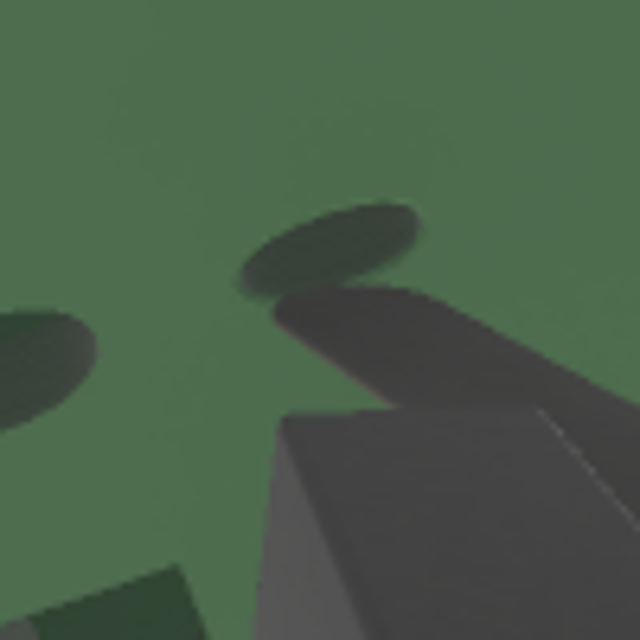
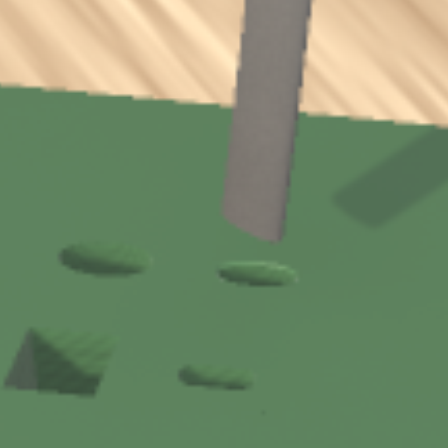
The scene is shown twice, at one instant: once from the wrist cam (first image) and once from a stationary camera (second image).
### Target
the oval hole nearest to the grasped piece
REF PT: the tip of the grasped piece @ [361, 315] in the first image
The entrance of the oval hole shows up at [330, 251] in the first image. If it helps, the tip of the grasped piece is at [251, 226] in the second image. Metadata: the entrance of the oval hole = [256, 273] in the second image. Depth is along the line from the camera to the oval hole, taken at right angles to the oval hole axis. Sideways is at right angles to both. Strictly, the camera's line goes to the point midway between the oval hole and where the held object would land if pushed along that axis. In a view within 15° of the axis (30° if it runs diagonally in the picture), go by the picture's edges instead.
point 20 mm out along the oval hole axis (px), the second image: [243, 132]
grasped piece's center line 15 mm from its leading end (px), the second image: [265, 114]
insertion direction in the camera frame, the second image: [-0.01, 0.80, 0.61]
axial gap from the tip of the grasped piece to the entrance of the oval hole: 7.9 mm
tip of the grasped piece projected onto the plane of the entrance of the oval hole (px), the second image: [257, 281]
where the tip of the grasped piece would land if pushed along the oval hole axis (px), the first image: [346, 273]
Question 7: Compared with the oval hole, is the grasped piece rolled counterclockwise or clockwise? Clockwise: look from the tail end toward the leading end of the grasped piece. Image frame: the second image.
clockwise
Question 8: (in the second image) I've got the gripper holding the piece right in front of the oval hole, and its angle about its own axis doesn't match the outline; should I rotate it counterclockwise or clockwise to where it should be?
Rotate it 24° counterclockwise.
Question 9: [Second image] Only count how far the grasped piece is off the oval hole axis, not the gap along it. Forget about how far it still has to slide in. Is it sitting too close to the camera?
Yes
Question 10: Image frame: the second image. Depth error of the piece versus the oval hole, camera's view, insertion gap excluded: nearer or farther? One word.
nearer
